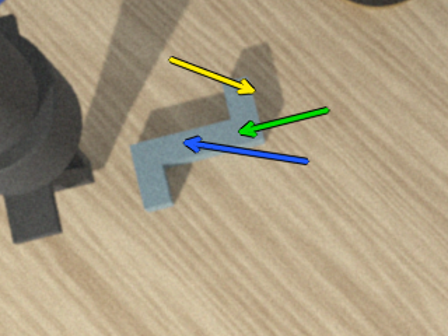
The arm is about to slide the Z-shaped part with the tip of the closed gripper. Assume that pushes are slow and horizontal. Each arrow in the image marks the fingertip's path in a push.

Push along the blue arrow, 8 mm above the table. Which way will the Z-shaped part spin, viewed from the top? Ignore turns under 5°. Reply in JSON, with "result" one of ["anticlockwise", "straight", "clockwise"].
{"result": "anticlockwise"}
